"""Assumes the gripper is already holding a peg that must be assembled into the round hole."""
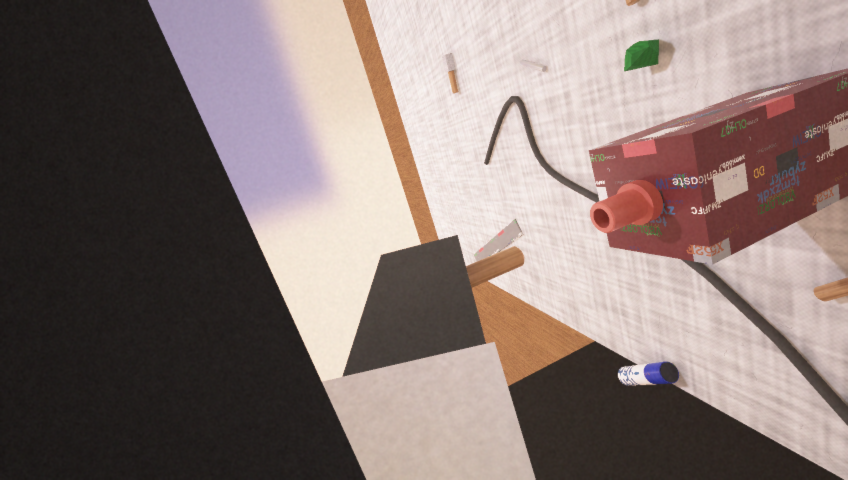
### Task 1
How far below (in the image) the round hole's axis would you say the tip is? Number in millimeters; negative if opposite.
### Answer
+1
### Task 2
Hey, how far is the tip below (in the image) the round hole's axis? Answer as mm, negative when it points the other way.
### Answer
+1
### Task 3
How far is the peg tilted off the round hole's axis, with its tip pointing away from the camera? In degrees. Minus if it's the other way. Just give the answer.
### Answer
0.0
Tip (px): (519, 255)
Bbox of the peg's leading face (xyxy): [514, 247, 524, 263]
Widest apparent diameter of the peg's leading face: 17 px
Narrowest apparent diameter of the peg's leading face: 8 px
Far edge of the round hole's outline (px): (594, 221)
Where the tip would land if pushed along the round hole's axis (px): (601, 220)
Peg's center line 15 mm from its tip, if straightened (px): (476, 273)
